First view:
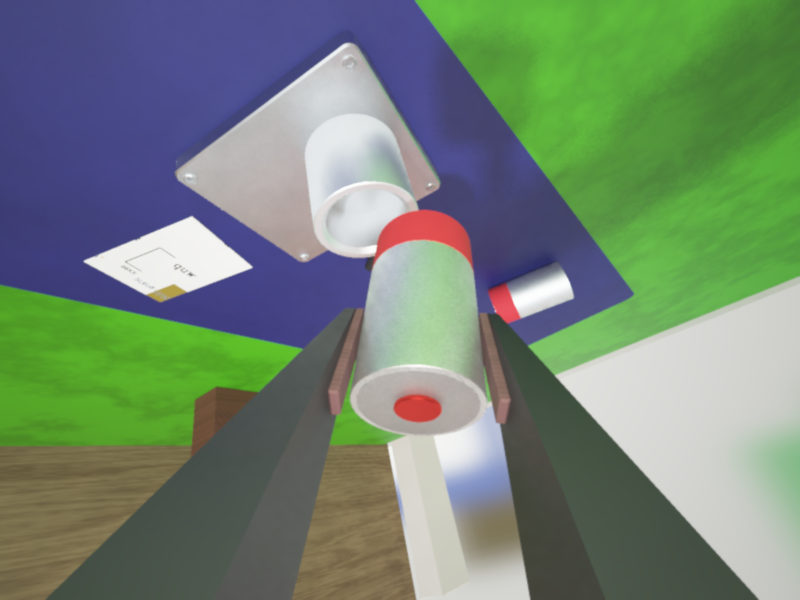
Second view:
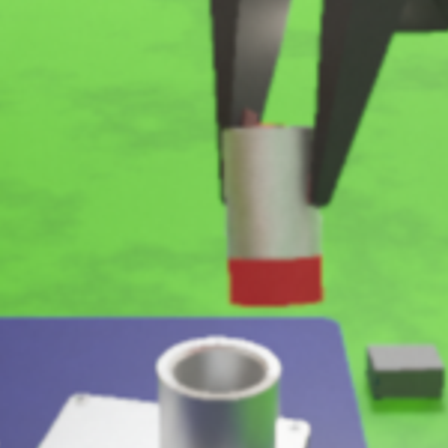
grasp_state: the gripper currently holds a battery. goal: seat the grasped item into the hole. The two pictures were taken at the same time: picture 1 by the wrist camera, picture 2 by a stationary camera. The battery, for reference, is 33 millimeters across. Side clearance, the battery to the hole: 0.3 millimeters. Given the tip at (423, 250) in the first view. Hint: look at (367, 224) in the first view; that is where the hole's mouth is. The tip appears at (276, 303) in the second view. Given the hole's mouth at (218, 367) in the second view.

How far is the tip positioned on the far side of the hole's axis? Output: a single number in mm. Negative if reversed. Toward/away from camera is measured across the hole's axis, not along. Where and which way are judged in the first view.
-9

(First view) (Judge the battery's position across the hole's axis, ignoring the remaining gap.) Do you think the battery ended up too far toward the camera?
Yes

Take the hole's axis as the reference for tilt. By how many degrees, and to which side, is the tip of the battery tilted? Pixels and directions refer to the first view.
13° to the right

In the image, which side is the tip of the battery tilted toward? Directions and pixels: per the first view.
Right

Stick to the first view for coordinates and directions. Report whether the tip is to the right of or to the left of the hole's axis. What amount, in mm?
right, 18 mm

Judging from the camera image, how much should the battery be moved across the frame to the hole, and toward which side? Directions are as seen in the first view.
18 mm toward the left

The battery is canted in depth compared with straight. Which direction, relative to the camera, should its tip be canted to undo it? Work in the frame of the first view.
Toward the camera
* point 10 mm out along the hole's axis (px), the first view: (371, 243)
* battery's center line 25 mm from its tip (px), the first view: (421, 300)
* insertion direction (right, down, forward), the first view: [-0.21, -0.84, 0.51]
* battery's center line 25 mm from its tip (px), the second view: (273, 231)
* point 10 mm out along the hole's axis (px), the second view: (218, 342)
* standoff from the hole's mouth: 26 mm
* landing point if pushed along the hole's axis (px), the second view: (274, 370)
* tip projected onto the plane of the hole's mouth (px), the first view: (407, 197)
